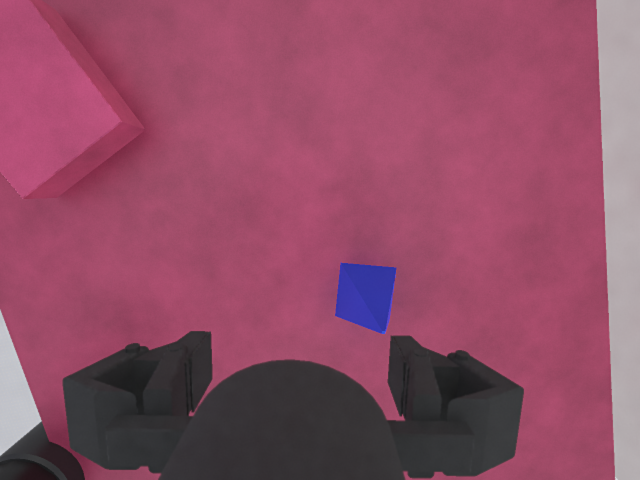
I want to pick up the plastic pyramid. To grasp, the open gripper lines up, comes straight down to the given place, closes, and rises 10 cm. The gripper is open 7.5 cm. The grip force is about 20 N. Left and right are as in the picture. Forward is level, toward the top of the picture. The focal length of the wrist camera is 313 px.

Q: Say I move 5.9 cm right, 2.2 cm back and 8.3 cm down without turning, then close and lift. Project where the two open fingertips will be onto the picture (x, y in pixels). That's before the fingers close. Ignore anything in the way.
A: (338, 322) and (445, 324)

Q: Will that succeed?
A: Yes.

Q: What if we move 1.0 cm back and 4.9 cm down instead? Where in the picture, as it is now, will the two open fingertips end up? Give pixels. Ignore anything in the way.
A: (241, 326) and (369, 329)

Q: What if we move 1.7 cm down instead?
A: (224, 336) and (381, 339)

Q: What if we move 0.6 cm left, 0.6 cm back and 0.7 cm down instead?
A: (204, 358) and (370, 362)

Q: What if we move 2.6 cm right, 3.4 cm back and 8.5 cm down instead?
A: (292, 336) and (397, 338)

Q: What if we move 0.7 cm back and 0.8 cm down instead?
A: (218, 359) and (384, 363)

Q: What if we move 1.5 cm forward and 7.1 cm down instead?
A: (248, 275) and (365, 278)

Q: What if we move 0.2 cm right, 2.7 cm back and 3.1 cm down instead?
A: (237, 371) and (378, 374)

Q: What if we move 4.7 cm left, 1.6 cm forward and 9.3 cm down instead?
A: (188, 265) and (295, 267)
